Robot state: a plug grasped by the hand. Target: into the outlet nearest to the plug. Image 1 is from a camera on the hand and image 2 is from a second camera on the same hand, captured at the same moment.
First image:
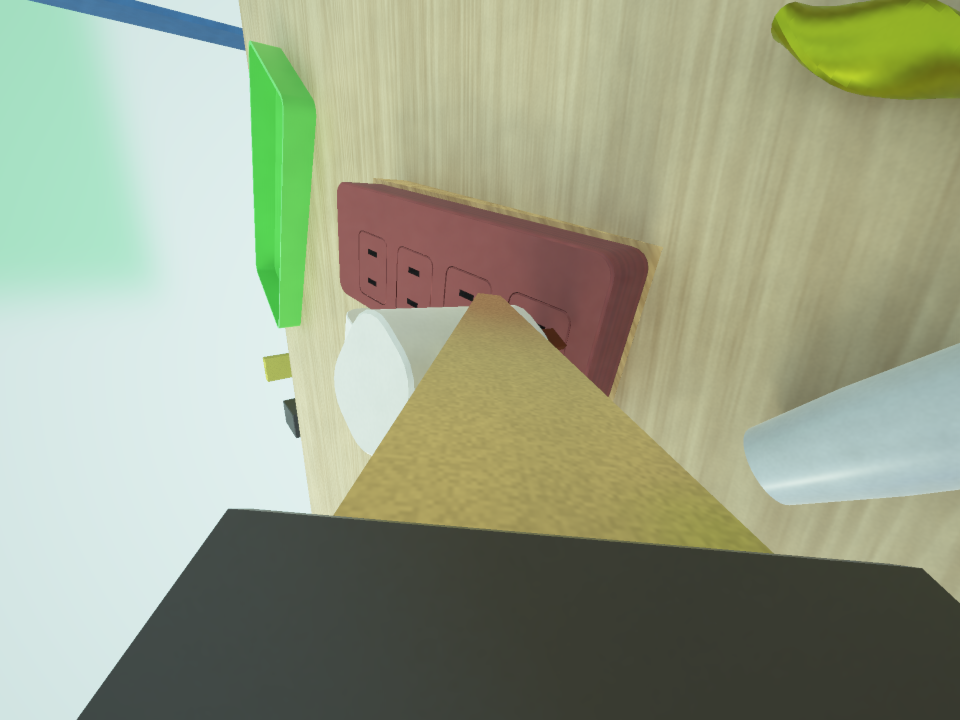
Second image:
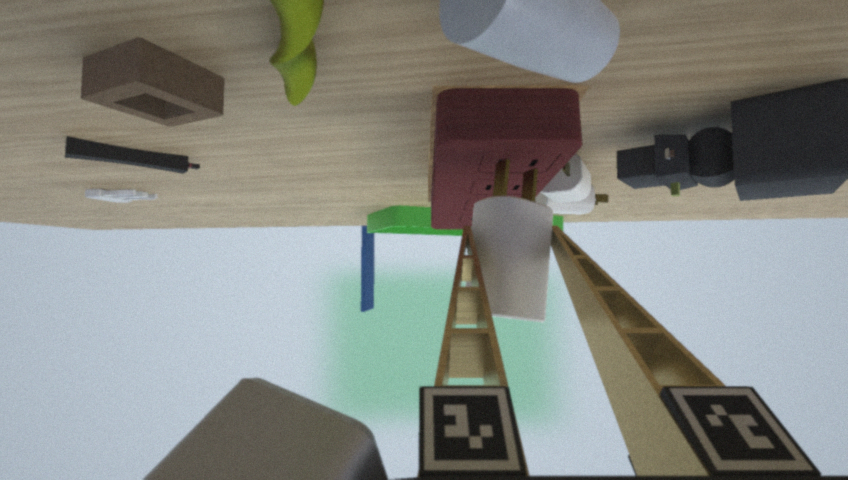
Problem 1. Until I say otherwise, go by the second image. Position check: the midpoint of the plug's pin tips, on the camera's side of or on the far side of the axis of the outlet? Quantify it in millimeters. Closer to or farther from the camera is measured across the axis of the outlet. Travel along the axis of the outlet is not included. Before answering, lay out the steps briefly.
The second image: tip at (517, 165), outlet at (517, 162)
The first image: tip at (545, 353), outlet at (531, 346)
Let g be the gap along the axis, d the offset away from the second image's camera, and s the offset to the right in the second image
s ≈ -0.1 mm
In the second image it looks 1.0 mm out along the axis: 0.93 g + 0.36 d = 1.0
In the first image it looks -3.0 mm out along the axis: 0.66 g + 0.69 d + 0.31 s = -3.0
Solving: g = 4.4 mm, d = -8.5 mm
=> camera's side, 8.5 mm

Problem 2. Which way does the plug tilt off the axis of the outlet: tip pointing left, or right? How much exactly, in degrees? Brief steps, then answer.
Tip at (517, 165)
50 mm back along its center line: (504, 303)
If it were straight, that would be at (523, 304)
The difference has a component of 18.8 px left
At about 2.98 px/mm, that's 18.8 / 2.98 = 6.3 mm
Its rear end leans asin(6.3 / 50) = 7° that way, so its tip points right
=> right, 7 degrees

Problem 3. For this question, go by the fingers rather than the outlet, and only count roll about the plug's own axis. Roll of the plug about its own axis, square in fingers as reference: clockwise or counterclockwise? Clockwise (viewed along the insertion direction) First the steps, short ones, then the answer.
Across its tip, its midline runs from (501, 160) to (532, 170)
Square in the fingers, that would run from (497, 163) to (536, 167)
So it's rolled about 26° clockwise
=> clockwise

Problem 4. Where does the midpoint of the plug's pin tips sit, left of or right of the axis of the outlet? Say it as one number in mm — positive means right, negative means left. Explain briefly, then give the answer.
Tip at (517, 165), outlet at (517, 162)
Gap along the axis ≈ 4.3 mm
Pushed straight in, it lands at (516, 154)
Its miss has a component of 0.3 px left
Scale that way ≈ 2.73 px/mm
Offset = 0.3 / 2.73 = 0.1 mm
=> -0.1

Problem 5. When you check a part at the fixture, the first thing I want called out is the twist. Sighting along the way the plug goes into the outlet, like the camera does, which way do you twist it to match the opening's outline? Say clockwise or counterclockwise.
counterclockwise

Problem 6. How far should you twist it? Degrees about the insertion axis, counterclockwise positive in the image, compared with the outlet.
+26

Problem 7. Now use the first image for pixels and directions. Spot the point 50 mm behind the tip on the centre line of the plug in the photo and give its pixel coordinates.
(389, 381)

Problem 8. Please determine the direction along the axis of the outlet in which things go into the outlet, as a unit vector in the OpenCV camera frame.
[0.71, -0.24, 0.66]

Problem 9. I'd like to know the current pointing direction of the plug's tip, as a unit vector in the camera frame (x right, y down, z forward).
[0.70, -0.12, 0.70]

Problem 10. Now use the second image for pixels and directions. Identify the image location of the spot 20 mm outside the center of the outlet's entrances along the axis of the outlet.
(519, 213)

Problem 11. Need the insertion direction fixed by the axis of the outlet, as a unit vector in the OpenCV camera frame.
[0.00, -0.98, 0.19]

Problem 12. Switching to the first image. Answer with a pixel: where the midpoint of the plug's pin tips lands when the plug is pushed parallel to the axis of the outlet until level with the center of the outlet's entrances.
(554, 350)

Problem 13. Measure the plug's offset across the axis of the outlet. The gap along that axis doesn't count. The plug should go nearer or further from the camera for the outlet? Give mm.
Further, 7.6 mm.

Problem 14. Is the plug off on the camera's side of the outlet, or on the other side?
the camera's side
